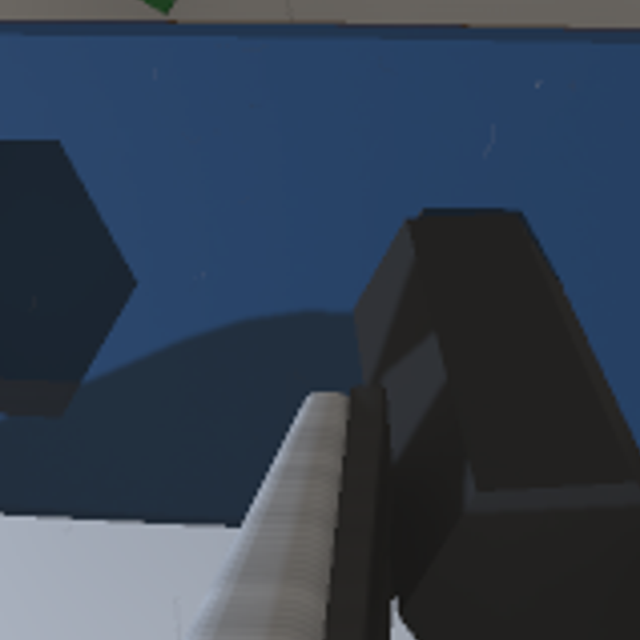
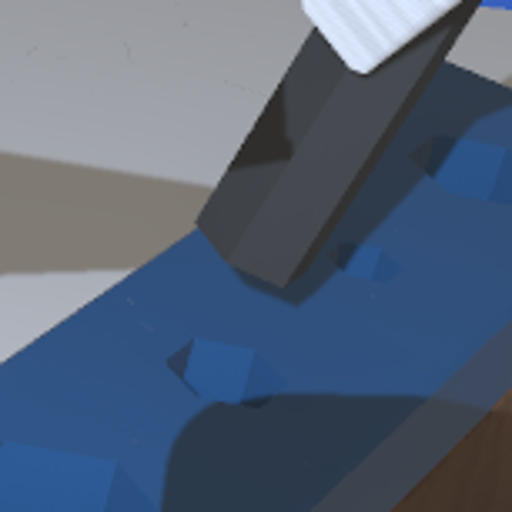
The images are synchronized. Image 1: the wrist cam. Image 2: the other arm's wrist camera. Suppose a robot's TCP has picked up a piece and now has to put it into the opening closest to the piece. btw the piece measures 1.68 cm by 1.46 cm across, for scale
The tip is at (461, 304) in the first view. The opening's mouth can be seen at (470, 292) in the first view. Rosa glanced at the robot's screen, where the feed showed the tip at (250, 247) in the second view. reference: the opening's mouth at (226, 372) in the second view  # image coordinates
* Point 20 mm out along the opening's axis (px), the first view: (461, 325)
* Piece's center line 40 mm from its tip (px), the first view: (539, 554)
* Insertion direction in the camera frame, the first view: [0.01, -0.05, 1.00]
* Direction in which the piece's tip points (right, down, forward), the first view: [-0.13, -0.28, 0.95]
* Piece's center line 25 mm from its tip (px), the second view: (348, 92)
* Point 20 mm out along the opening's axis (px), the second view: (262, 246)
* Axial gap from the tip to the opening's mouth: 19.1 mm
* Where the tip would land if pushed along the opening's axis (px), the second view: (217, 368)
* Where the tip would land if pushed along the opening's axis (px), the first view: (470, 275)
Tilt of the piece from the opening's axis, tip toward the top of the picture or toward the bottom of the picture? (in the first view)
Up
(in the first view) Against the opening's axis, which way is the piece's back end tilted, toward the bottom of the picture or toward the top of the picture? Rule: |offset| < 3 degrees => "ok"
Down
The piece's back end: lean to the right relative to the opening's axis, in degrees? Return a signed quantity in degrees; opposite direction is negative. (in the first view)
+8
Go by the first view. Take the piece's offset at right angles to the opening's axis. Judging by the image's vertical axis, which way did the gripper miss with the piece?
Up
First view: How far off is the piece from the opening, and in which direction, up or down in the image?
1.5 mm up
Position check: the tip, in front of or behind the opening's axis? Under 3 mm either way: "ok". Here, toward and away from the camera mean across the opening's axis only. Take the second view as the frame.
ok
